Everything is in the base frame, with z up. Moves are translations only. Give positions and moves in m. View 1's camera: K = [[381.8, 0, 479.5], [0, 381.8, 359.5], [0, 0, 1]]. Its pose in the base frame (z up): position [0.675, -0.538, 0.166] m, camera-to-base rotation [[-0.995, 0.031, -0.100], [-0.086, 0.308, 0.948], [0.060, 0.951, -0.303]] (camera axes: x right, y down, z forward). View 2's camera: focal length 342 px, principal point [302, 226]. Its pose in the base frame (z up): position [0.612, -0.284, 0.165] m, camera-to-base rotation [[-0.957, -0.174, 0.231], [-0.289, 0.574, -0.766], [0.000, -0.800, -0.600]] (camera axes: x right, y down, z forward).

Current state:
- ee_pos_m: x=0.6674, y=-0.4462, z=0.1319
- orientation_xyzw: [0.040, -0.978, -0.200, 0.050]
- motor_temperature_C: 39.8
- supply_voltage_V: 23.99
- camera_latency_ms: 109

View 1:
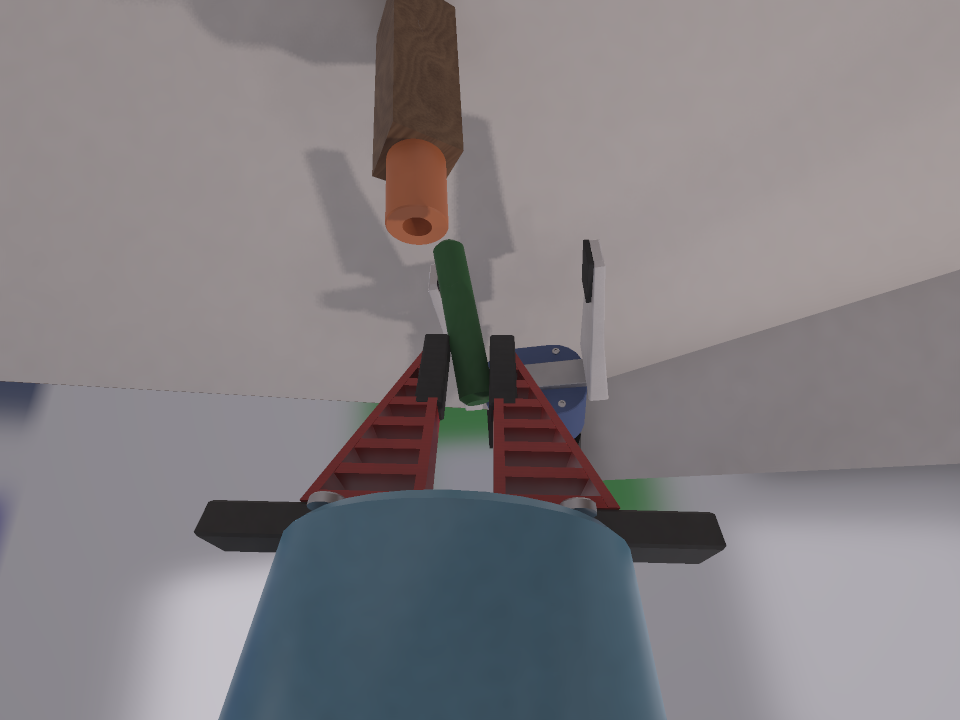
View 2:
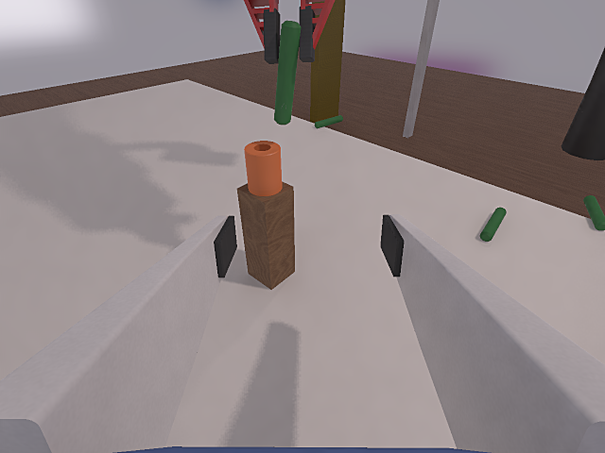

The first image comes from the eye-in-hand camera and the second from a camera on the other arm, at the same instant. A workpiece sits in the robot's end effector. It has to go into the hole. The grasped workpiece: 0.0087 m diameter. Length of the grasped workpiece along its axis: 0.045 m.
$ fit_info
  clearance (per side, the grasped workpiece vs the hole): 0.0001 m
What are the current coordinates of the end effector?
x=0.6674, y=-0.4462, z=0.1319
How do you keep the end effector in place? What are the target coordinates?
x=0.6674, y=-0.4462, z=0.1319
